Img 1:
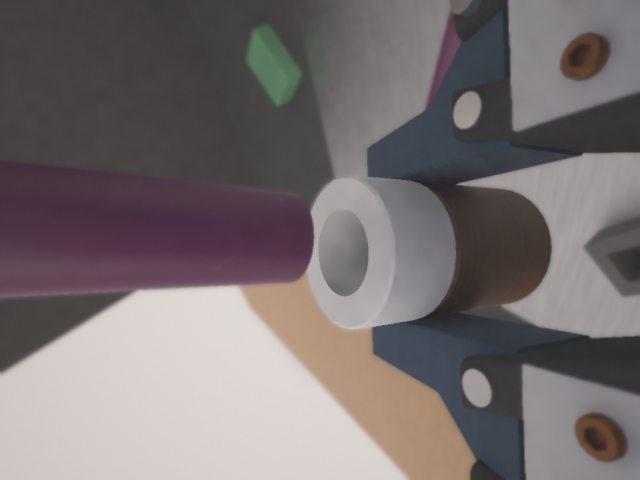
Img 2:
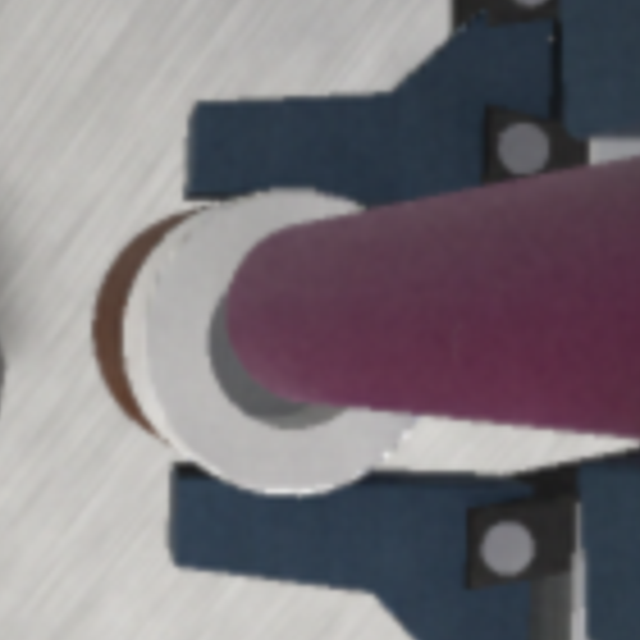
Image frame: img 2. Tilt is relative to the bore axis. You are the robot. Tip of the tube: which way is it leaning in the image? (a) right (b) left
b

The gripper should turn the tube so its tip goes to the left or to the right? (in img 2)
So the tip goes to the right.

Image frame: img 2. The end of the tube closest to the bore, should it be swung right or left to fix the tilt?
It should be swung right.

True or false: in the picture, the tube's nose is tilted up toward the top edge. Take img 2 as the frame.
False

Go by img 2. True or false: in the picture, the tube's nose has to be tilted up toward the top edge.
True

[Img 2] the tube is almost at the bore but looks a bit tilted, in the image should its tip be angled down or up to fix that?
its tip should be angled up.

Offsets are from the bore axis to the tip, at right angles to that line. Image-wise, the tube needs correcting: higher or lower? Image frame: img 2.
Lower
